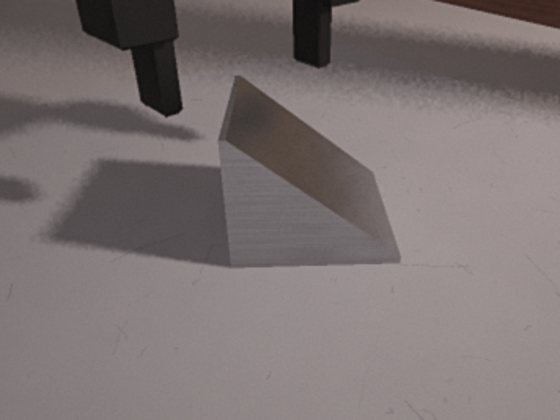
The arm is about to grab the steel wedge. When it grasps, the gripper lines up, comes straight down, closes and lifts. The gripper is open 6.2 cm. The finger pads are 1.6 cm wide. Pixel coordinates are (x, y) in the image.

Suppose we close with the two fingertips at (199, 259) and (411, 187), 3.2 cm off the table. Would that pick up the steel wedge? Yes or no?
No
